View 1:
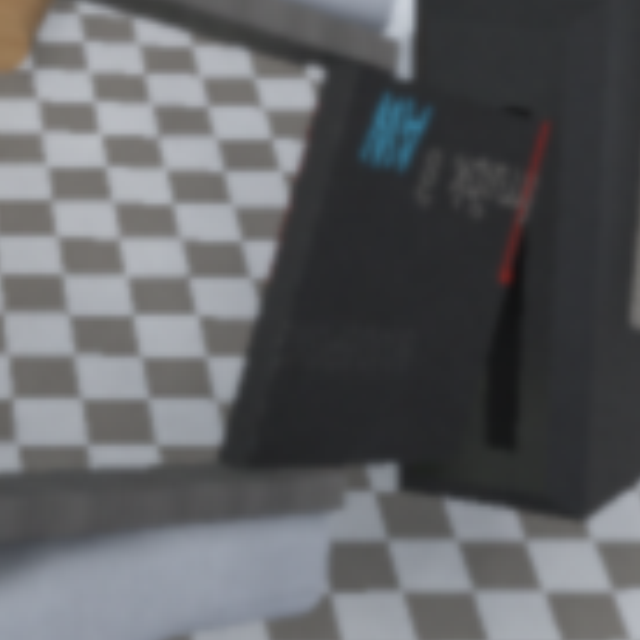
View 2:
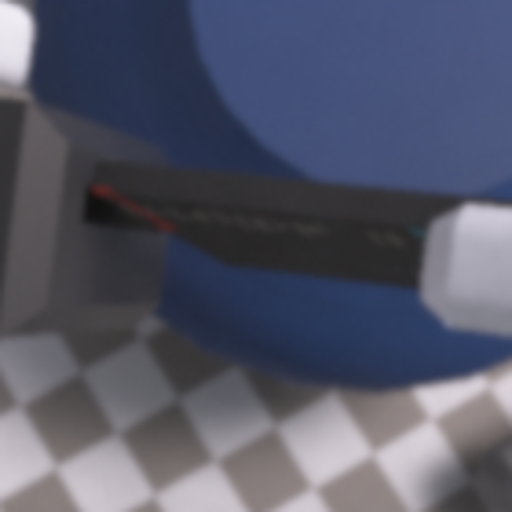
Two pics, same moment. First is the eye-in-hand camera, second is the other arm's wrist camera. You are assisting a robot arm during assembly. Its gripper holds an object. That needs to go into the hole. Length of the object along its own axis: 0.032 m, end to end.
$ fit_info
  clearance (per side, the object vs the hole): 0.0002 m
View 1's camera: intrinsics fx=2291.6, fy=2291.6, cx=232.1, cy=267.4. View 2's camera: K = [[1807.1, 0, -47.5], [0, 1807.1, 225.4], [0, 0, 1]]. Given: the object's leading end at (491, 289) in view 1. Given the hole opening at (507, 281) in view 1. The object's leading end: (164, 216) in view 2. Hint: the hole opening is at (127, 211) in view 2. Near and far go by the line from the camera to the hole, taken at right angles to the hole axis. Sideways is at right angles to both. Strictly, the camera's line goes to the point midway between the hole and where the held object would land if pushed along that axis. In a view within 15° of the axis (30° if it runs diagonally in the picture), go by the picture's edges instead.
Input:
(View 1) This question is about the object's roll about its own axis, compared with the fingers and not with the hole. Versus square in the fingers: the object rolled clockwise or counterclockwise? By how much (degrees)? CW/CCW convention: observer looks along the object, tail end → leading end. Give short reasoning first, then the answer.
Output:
Across its leading end, its midline runs from (444, 456) to (539, 121)
Square in the fingers, that would run from (470, 462) to (513, 117)
So it's rolled about 9° clockwise
So: clockwise, 9°
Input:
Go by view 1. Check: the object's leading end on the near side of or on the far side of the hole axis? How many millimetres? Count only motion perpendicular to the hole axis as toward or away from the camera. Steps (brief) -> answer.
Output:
View 1: leading end at (491, 289), hole at (507, 281)
View 2: leading end at (164, 216), hole at (127, 211)
Let g be the gap along the axis, d the offset away from view 1's camera, and s the offset downward in view 1
s ≈ 0.1 mm
In view 1 it looks 1.2 mm out along the axis: 0.42 g + 0.91 d = 1.2
In view 2 it looks 2.7 mm out along the axis: 0.97 g + 0.11 d + 0.21 s = 2.7
Solving: g = 2.8 mm, d = 0.0 mm
So: 0.0 mm
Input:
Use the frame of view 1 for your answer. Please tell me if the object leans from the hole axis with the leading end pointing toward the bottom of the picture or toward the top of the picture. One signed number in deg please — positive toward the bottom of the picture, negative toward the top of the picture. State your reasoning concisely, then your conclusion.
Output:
Leading end at (491, 289)
30 mm back along its center line: (301, 266)
If it were straight, that would be at (288, 378)
The difference has a component of 97.2 px toward the top of the picture
At about 17.39 px/mm, that's 97.2 / 17.39 = 5.6 mm
Its tail end leans asin(5.6 / 30) = 11° that way, so its leading end points toward the bottom of the picture
So: 11
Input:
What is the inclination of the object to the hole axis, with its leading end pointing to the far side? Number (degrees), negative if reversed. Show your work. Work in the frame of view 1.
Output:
Leading end at (491, 289)
30 mm back along its center line: (301, 266)
If it were straight, that would be at (288, 378)
The difference has a component of 50.0 px to the near side
At about 15.08 px/mm, that's 50.0 / 15.08 = 3.3 mm
Its tail end leans asin(3.3 / 30) = 6° that way, so its leading end points to the far side
So: 6
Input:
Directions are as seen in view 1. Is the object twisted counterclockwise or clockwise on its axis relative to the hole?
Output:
clockwise
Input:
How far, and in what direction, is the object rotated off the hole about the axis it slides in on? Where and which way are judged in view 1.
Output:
9 degrees clockwise
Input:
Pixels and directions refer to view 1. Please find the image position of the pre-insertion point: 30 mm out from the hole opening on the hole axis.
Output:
(310, 366)
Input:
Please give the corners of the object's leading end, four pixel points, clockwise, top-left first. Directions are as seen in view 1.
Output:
(525, 117), (553, 125), (458, 460), (431, 451)
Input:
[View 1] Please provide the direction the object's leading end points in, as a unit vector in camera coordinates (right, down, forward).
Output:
[0.46, 0.05, 0.88]
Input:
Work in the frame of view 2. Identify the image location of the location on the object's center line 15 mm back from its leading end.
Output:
(370, 240)
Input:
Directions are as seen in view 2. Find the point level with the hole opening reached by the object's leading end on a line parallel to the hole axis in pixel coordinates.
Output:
(127, 211)
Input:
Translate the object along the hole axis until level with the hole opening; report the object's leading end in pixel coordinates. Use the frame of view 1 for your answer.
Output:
(506, 283)
